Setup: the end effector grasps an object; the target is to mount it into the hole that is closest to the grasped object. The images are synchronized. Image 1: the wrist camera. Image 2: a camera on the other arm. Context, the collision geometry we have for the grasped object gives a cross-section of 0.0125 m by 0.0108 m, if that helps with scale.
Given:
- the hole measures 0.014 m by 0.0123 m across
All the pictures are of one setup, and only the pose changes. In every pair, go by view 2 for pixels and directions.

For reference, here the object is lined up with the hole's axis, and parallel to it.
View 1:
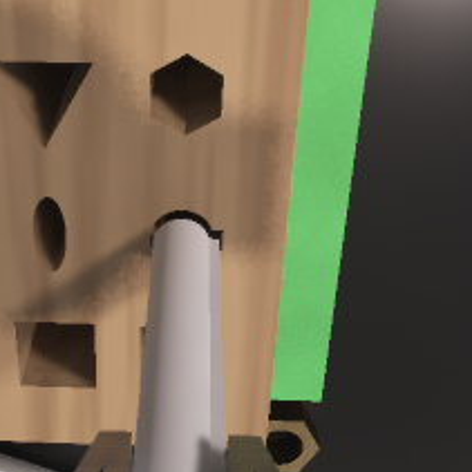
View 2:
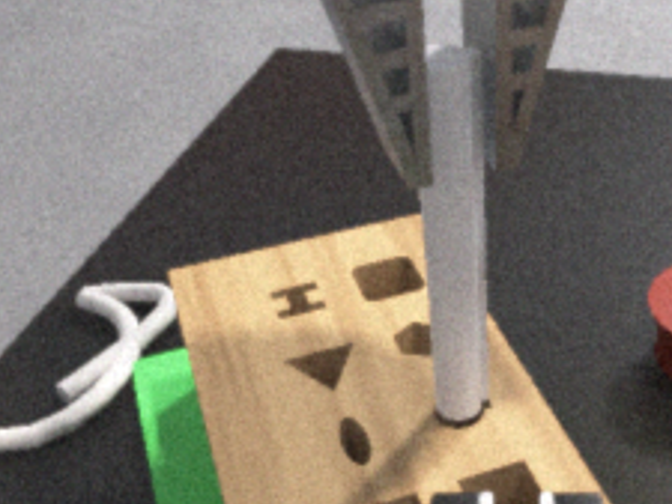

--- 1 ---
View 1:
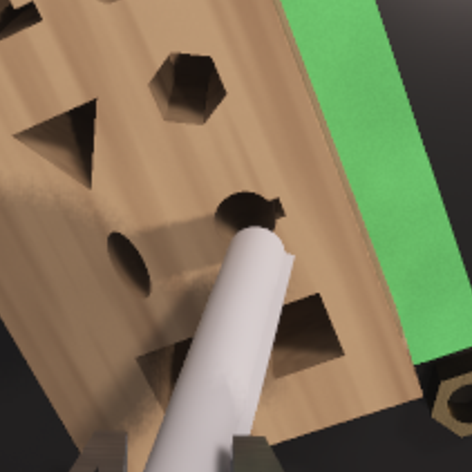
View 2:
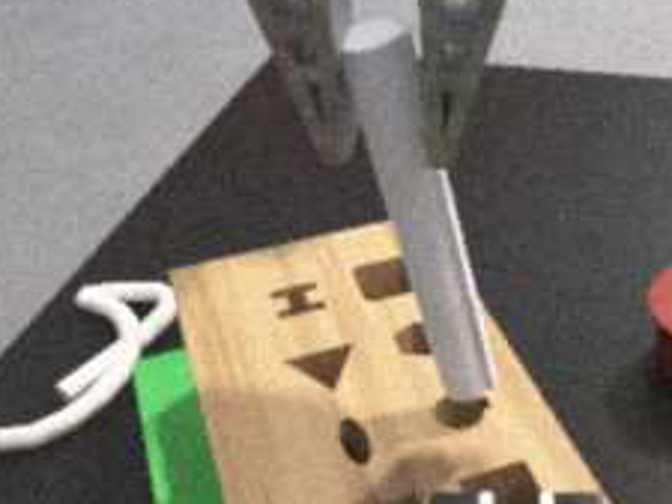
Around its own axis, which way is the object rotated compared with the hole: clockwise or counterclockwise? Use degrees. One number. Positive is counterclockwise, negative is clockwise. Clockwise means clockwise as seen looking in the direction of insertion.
-34
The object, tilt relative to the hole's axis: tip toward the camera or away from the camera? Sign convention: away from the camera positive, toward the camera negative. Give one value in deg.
3
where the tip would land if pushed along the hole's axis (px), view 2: (467, 416)
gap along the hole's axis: 11 mm
